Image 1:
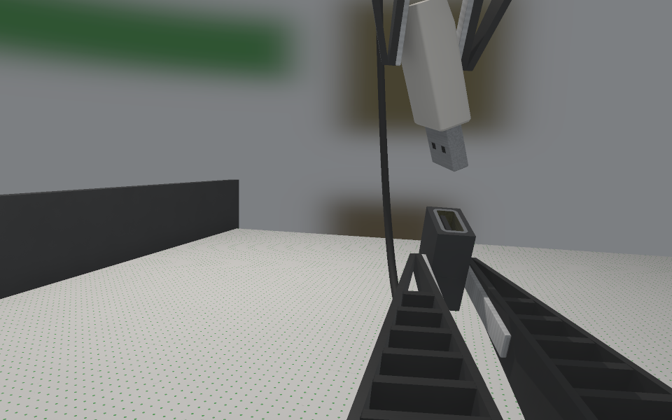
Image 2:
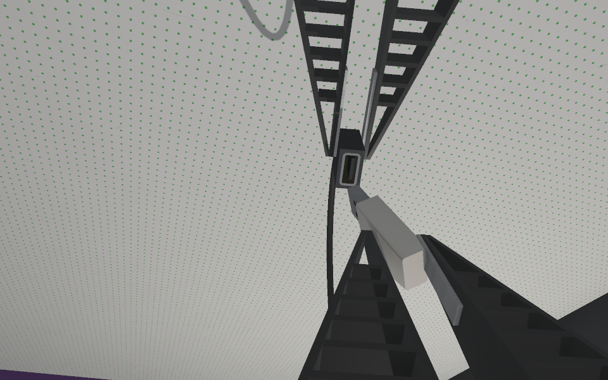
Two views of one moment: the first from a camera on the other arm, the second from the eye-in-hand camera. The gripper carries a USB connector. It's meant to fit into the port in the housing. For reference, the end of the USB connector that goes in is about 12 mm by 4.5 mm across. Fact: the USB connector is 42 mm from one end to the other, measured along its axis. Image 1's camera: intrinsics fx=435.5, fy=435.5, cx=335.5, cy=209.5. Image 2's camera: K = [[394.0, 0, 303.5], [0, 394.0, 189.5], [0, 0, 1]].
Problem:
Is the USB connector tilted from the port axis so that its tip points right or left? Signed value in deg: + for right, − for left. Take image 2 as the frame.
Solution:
-19

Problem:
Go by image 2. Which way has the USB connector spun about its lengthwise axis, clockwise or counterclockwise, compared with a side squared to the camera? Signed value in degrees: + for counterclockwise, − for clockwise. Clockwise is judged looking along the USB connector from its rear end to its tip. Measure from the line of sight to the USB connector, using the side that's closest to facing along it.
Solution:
-23

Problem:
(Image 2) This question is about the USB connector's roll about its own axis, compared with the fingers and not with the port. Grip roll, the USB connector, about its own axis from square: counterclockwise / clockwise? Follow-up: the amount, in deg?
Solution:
18° counterclockwise

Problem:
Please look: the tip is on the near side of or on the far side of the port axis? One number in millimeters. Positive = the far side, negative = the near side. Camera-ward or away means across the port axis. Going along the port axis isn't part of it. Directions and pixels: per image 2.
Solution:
+5.3

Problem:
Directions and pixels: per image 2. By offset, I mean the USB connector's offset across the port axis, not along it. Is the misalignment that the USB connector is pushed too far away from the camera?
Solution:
Yes

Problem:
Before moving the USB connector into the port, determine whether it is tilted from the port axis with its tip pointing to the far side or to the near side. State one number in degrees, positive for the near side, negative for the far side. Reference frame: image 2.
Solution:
+6

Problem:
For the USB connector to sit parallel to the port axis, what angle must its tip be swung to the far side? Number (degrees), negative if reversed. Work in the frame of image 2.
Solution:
+6

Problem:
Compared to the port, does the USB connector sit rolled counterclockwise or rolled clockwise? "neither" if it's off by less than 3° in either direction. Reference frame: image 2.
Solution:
Counterclockwise
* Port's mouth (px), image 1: [449, 220]
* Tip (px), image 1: [449, 164]
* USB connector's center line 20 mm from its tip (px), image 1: [435, 92]
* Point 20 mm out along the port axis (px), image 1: [463, 150]
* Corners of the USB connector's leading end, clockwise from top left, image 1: [432, 162], [446, 157], [469, 166], [453, 172]
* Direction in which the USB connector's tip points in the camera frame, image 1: [0.28, 0.88, 0.39]
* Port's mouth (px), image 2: [349, 169]
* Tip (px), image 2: [354, 198]
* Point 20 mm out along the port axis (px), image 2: [354, 194]
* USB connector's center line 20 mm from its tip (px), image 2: [380, 228]
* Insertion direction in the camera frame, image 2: [0.02, -0.48, 0.88]
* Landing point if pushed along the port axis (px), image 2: [351, 181]
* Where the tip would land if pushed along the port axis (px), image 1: [441, 212]

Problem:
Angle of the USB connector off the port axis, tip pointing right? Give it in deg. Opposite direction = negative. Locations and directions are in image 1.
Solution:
+19

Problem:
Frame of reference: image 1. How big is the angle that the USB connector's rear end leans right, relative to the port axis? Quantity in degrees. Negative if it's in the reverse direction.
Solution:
-19
